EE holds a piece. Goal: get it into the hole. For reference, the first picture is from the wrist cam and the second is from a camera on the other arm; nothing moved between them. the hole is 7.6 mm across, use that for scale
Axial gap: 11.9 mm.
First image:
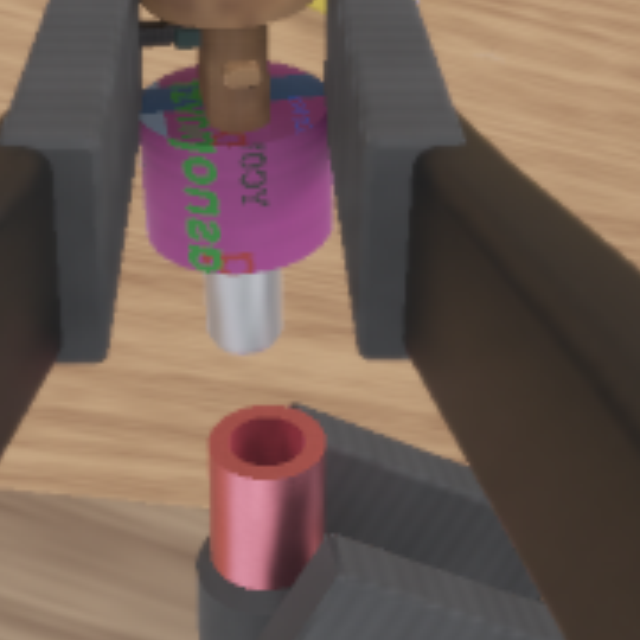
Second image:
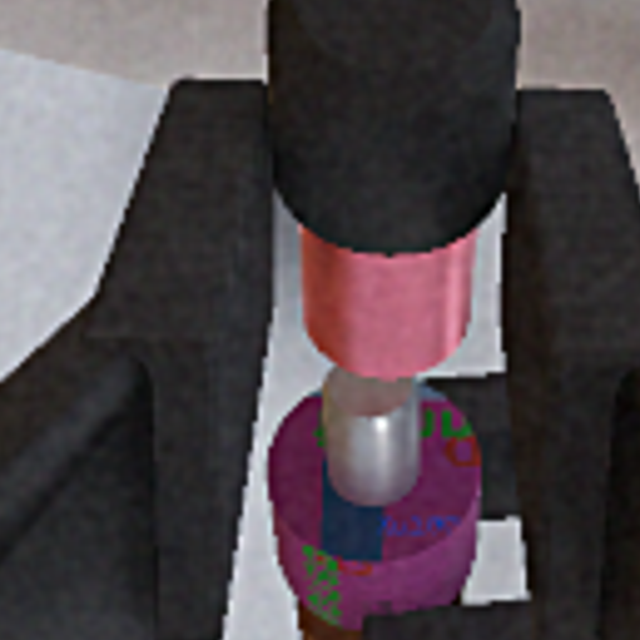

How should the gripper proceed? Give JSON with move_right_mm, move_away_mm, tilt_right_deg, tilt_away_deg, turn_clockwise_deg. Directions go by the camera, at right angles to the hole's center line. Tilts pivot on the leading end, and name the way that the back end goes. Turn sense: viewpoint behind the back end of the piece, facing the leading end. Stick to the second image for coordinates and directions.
{"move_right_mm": 1.1, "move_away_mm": -1.9, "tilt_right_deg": -2, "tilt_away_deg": -2, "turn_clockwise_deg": 0}
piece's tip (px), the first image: [245, 335]
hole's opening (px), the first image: [267, 441]
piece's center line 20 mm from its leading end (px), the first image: [236, 151]
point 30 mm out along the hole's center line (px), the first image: [266, 170]
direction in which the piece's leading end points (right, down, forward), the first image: [0.02, 0.90, 0.43]
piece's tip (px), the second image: [370, 382]
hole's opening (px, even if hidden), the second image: [386, 308]
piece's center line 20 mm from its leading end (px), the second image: [375, 510]
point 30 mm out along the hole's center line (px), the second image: [381, 526]
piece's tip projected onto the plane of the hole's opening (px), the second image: [371, 286]
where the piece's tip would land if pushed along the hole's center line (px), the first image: [246, 436]
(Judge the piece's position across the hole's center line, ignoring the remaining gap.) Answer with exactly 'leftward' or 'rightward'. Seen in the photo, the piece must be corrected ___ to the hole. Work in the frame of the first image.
rightward
